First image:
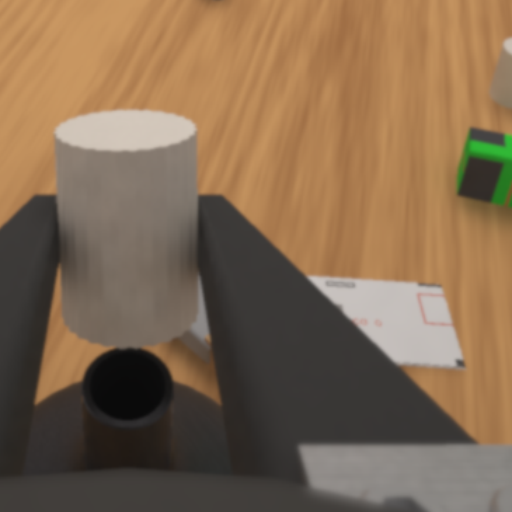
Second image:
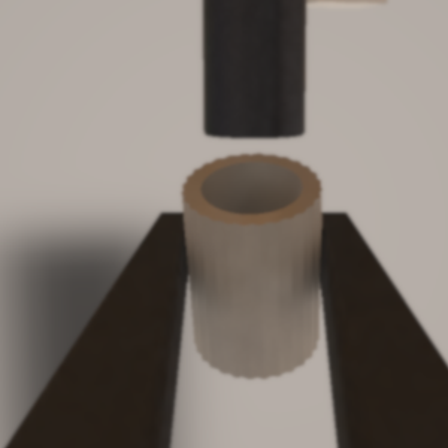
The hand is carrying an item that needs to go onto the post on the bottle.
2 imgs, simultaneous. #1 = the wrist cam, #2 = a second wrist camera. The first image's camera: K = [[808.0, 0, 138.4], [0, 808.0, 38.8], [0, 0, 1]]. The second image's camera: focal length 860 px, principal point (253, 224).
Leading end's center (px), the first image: (130, 310)
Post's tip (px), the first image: (127, 385)
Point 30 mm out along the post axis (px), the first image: (128, 227)
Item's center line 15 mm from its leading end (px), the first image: (127, 207)
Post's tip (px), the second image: (254, 134)
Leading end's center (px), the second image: (251, 186)
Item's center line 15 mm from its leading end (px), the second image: (254, 276)
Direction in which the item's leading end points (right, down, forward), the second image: [-0.03, -0.84, -0.55]
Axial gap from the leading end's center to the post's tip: 7.5 mm
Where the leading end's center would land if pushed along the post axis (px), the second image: (251, 130)
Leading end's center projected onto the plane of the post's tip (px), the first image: (130, 345)
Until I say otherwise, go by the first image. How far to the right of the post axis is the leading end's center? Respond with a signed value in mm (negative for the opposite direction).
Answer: 0.3
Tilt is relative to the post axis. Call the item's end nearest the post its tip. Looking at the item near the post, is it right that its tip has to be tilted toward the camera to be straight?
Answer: No
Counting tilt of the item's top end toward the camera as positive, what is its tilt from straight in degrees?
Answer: -23°
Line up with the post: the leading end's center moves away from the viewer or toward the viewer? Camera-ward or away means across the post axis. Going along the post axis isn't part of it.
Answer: Toward
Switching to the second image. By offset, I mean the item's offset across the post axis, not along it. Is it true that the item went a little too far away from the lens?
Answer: Yes
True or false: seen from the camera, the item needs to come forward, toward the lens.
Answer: True
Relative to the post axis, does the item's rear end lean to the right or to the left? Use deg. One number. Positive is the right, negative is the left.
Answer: 2
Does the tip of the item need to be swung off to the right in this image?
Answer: Yes.
